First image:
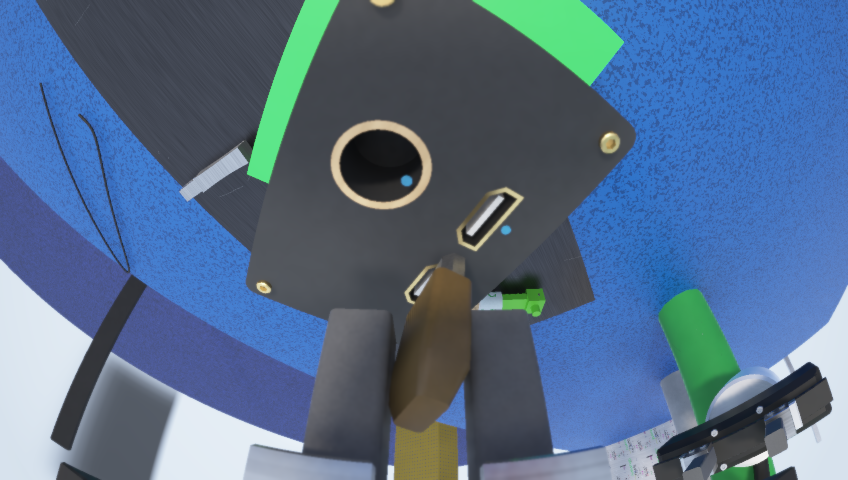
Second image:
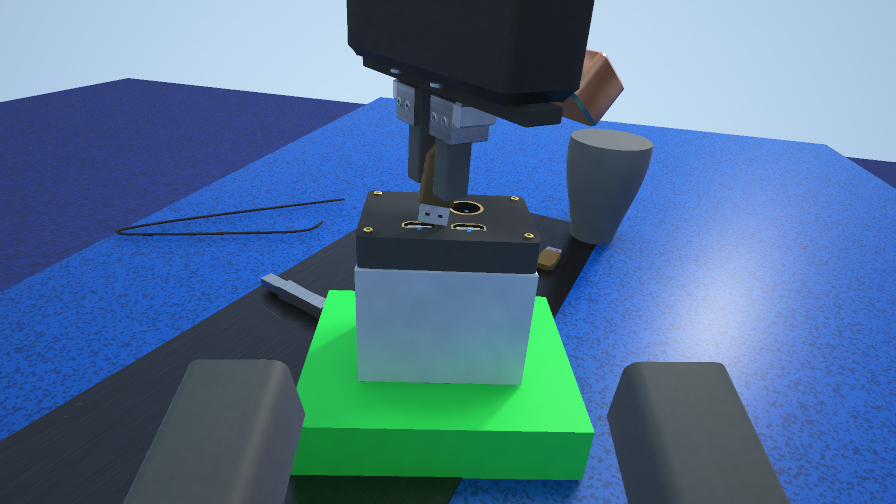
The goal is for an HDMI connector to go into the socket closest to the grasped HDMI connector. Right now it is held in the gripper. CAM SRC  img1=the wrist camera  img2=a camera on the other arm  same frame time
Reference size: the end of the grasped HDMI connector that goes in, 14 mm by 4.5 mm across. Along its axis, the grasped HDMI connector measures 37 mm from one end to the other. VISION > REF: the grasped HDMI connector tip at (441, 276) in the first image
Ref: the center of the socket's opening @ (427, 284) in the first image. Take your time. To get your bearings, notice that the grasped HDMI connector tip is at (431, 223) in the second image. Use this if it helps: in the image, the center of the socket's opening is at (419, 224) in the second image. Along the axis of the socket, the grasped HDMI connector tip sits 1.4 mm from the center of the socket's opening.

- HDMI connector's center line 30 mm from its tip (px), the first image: (425, 380)
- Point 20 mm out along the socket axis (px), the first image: (427, 358)
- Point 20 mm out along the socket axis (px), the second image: (420, 184)
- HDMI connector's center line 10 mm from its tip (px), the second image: (435, 202)
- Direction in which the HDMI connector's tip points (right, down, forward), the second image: [-0.19, 0.95, 0.25]
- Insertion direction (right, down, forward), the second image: [-0.05, 0.88, 0.46]
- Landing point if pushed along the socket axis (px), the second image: (431, 225)
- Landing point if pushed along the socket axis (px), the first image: (441, 271)

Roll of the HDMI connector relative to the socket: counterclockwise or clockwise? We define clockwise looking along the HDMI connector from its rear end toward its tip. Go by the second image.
Counterclockwise

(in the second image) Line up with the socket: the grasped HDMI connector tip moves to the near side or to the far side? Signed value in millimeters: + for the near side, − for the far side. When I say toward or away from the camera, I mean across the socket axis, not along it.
-0.5

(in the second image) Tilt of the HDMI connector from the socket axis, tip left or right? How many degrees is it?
Left, 8°

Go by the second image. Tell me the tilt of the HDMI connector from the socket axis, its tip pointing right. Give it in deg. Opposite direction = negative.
-8

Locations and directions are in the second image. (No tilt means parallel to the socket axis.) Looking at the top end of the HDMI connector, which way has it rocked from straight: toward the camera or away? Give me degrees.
Away from the camera, 13°

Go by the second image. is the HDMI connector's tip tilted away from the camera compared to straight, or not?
no

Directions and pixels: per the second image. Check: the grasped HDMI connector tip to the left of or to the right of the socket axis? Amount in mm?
Right, 5.6 mm
